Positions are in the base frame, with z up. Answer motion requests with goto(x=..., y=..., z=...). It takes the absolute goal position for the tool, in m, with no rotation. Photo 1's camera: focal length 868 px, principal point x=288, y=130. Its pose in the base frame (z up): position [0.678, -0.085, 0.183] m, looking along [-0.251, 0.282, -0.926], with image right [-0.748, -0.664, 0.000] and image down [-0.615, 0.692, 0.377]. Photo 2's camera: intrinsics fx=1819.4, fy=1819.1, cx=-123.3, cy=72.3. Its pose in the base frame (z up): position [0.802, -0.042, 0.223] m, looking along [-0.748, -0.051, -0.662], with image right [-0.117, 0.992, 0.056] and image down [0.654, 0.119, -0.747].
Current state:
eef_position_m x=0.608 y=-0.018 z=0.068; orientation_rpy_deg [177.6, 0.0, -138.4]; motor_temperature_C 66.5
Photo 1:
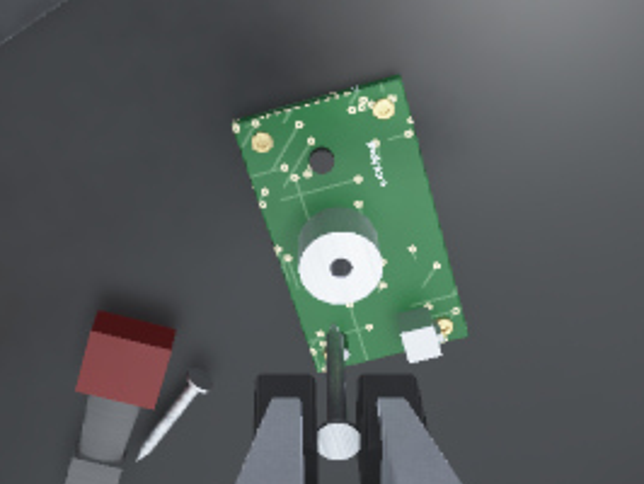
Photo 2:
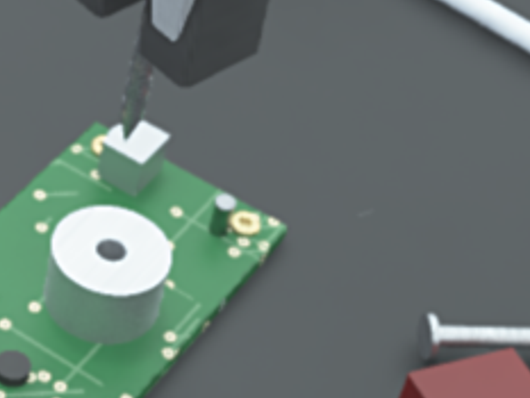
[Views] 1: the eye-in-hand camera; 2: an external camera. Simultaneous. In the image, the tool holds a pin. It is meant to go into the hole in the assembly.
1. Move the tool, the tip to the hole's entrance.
goto(x=0.602, y=-0.016, z=0.039)
